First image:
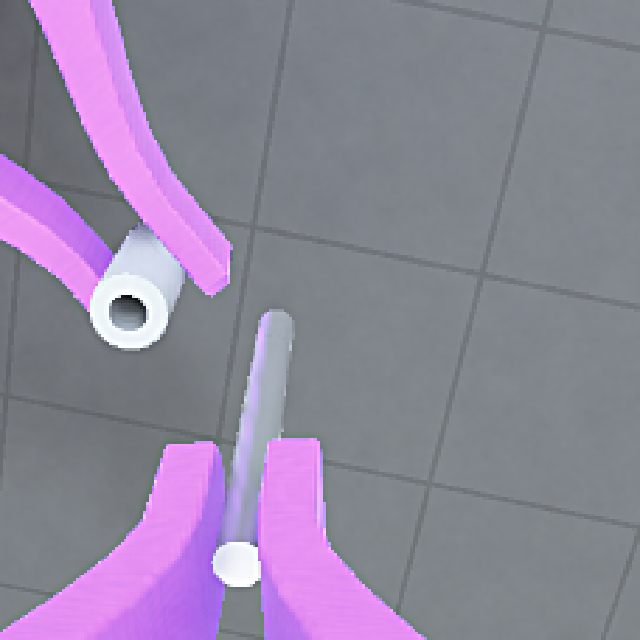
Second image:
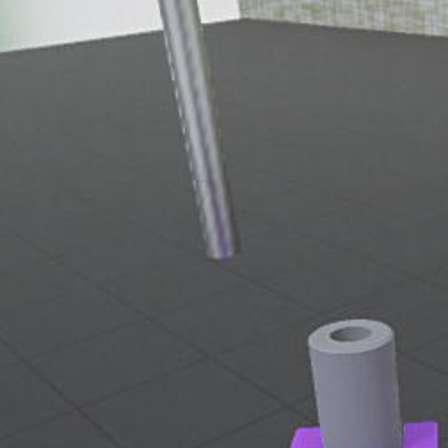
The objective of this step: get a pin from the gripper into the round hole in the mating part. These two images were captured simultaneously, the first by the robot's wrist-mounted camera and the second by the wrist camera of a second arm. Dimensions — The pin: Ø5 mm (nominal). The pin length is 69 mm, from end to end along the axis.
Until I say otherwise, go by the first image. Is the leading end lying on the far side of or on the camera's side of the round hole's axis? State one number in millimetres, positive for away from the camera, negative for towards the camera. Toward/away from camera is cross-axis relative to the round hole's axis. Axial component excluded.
-8.9
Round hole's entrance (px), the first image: (128, 313)
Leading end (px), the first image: (276, 326)
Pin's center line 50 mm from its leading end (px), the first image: (252, 476)
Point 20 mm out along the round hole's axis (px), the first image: (105, 359)
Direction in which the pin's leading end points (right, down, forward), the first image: [0.03, -0.47, 0.88]
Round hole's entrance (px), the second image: (350, 334)
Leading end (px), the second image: (224, 253)
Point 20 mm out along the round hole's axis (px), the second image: (334, 183)
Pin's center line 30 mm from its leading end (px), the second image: (181, 19)
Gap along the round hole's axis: 8.7 mm
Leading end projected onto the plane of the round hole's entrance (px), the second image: (234, 309)
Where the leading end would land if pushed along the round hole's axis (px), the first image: (279, 307)
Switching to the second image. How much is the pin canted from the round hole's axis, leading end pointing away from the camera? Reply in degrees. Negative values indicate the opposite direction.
0
